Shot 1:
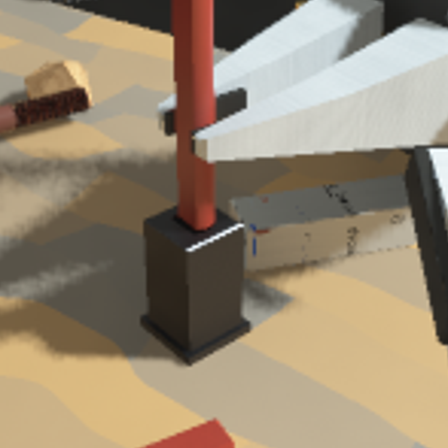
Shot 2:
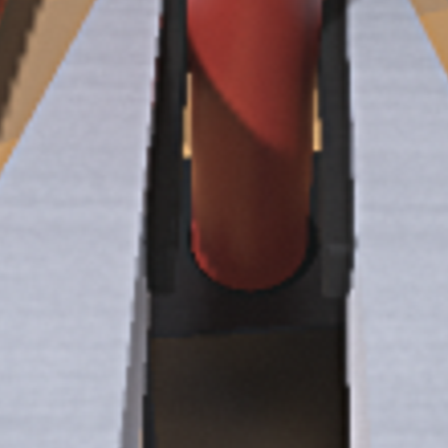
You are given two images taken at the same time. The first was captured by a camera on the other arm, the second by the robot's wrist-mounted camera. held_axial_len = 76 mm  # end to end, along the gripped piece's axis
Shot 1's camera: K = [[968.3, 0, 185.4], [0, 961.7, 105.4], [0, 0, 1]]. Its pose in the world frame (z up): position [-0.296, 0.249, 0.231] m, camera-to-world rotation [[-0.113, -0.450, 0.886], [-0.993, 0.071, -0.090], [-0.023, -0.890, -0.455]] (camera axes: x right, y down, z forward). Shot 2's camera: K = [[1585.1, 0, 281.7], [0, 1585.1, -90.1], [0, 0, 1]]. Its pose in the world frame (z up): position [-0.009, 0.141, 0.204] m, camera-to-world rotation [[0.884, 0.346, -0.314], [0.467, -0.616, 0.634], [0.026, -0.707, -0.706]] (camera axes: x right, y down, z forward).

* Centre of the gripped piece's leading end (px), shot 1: (196, 220)
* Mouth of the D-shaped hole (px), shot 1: (192, 221)
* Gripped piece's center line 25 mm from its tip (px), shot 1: (194, 149)
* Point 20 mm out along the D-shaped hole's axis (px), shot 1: (191, 165)
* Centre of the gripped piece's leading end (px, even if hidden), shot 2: (249, 244)
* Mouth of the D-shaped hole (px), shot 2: (253, 236)
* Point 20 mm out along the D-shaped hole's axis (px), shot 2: (256, 116)
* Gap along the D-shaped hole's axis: 0.2 mm
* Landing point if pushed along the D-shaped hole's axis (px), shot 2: (249, 245)
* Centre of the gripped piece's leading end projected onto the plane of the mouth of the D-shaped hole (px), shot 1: (196, 221)

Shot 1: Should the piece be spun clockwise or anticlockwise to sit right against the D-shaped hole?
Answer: anticlockwise

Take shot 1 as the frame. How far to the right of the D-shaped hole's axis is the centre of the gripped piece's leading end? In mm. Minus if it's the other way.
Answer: 1.1
